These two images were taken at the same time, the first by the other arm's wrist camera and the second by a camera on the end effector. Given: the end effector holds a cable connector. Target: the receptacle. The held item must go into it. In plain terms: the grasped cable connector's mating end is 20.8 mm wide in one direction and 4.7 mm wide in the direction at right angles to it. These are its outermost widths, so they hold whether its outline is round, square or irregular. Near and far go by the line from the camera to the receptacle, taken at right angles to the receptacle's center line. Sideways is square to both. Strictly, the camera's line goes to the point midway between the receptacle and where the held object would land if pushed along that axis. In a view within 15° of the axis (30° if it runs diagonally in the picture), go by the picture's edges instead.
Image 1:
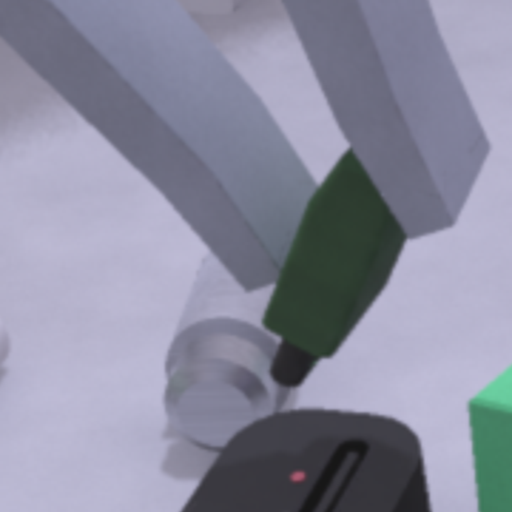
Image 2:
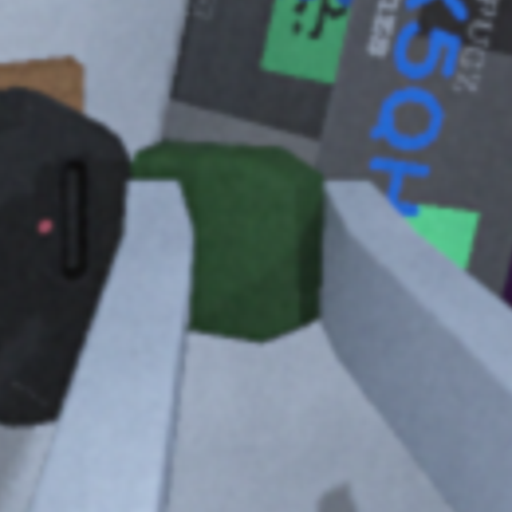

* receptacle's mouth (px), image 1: [333, 482]
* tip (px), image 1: [306, 351]
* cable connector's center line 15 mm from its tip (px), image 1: [342, 264]
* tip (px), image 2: [108, 227]
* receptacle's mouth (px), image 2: [74, 221]
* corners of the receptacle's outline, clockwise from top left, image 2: [59, 162], [88, 158], [87, 278], [60, 282]
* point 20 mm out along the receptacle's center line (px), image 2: [130, 260]
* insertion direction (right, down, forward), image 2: [-0.38, -0.30, 0.87]
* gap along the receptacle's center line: 18.4 mm
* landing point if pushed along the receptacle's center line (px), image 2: [58, 193]
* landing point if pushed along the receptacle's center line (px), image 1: [327, 459]
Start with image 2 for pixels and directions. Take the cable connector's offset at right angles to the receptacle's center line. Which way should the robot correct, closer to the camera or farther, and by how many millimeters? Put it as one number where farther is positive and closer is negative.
+5.5 mm
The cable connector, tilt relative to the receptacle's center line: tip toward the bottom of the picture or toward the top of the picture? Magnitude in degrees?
22 deg down
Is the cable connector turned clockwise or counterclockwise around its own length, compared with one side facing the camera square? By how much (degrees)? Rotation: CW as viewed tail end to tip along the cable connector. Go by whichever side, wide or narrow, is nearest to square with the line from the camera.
18 deg counterclockwise
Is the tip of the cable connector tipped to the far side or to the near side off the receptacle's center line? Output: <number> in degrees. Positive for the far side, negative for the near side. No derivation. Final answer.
-18
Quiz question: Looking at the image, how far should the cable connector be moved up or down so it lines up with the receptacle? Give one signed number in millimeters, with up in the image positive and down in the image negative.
-2.3 mm
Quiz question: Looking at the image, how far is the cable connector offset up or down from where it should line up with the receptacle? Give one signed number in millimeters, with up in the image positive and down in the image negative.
+2.3 mm
